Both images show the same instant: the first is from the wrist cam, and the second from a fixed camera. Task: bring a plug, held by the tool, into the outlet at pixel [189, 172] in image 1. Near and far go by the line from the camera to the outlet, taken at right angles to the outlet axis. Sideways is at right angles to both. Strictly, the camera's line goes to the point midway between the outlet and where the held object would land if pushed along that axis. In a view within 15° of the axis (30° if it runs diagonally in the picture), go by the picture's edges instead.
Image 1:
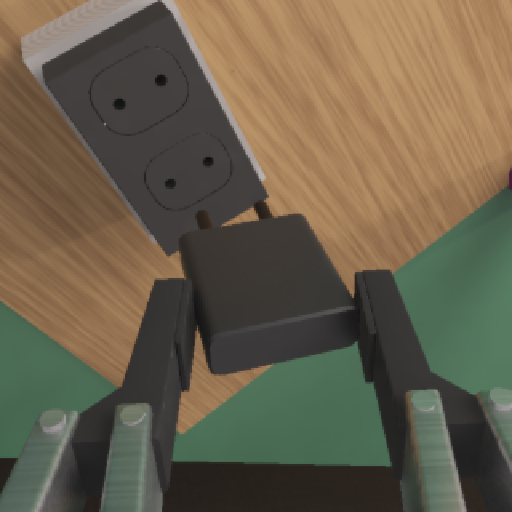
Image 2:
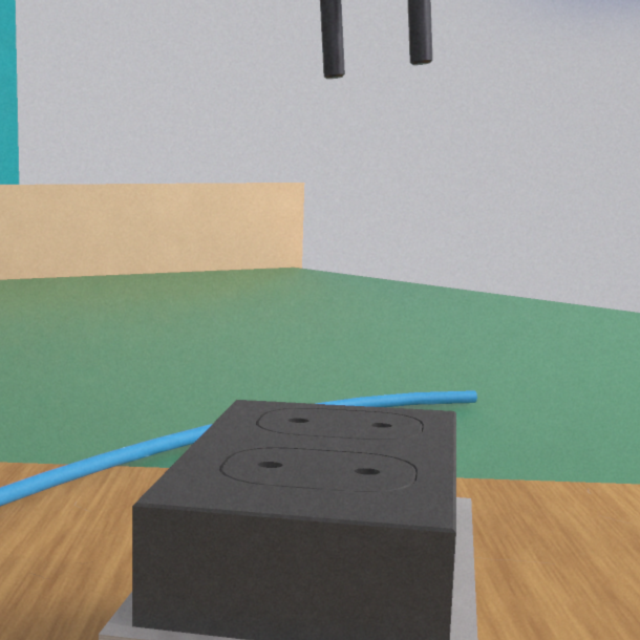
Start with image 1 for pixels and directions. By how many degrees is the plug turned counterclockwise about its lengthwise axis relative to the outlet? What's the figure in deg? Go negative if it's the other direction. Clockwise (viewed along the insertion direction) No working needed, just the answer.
-22
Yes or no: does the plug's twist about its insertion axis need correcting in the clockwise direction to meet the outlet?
No
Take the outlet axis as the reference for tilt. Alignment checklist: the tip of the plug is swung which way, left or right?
right
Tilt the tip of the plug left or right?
Left
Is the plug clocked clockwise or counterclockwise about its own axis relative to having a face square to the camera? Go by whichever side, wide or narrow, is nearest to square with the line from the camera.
Clockwise
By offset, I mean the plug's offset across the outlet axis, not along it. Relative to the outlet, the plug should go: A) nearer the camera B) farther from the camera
B
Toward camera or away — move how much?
23.6 mm away from the camera.
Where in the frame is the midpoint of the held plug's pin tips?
[231, 210]
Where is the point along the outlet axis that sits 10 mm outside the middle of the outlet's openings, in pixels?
[195, 182]
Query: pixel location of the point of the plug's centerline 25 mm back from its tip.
[249, 254]
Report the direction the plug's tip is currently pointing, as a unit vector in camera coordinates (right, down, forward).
[-0.28, -0.51, 0.81]
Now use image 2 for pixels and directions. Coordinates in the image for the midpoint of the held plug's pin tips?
[376, 71]
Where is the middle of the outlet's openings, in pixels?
[318, 468]
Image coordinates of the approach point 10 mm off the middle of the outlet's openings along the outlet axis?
[319, 418]
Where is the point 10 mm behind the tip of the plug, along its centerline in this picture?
[374, 19]
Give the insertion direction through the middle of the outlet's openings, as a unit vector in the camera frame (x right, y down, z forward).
[0.00, 0.98, 0.20]
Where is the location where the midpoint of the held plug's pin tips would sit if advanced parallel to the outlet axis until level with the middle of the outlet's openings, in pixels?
[361, 443]
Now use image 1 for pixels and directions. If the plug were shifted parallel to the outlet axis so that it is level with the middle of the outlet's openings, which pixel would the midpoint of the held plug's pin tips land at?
[177, 122]
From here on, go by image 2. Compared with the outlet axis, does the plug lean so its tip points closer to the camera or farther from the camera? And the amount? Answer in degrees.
1 degree closer
